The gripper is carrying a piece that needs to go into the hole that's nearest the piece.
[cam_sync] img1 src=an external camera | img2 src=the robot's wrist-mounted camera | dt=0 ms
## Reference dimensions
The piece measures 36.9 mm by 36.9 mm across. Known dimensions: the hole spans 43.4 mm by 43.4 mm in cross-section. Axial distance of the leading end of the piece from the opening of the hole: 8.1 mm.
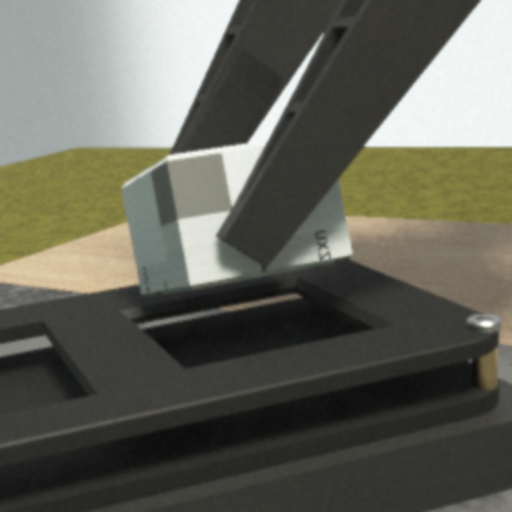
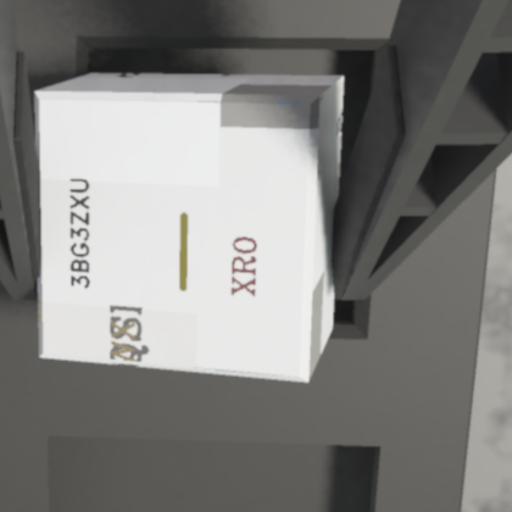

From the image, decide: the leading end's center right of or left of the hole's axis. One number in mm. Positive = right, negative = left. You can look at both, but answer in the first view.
-1

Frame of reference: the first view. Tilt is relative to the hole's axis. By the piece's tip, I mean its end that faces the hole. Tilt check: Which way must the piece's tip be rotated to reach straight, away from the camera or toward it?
The tip must be rotated 15.1° away from the camera.

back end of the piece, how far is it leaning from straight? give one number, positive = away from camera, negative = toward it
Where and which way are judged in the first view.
+15.1°

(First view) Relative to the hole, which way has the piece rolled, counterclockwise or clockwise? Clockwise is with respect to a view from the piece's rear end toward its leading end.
counterclockwise

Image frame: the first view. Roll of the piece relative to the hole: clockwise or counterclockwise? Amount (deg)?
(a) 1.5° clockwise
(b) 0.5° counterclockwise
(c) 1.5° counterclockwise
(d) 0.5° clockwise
c

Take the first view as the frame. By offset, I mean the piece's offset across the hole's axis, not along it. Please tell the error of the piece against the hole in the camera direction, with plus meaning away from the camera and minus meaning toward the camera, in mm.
+3 mm

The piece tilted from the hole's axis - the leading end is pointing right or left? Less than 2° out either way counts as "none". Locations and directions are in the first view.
right

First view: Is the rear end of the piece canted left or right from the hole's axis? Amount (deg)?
5.8° left

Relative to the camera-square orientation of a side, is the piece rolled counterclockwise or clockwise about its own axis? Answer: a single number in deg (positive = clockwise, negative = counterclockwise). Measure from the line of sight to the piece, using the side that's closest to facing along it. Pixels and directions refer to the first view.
-21.7
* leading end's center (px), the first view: [241, 280]
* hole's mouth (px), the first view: [247, 317]
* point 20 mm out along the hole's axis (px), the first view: [240, 230]
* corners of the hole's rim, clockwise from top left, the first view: [128, 311], [294, 279], [382, 324], [188, 364]
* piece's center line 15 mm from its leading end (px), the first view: [229, 214]
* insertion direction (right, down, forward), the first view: [0.11, 0.95, 0.29]
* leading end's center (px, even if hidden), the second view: [212, 198]
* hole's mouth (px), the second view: [225, 191]
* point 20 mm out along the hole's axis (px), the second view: [237, 217]
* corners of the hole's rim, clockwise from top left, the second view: [88, 48], [378, 51], [356, 328], [82, 321]
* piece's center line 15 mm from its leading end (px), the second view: [189, 217]
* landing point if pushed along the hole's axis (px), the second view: [208, 188]
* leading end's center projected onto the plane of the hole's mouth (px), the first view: [244, 314]

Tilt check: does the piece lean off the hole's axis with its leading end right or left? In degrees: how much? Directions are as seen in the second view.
16.1° right

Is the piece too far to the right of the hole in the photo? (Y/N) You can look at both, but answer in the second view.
N

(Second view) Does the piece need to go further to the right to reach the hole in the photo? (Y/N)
Y
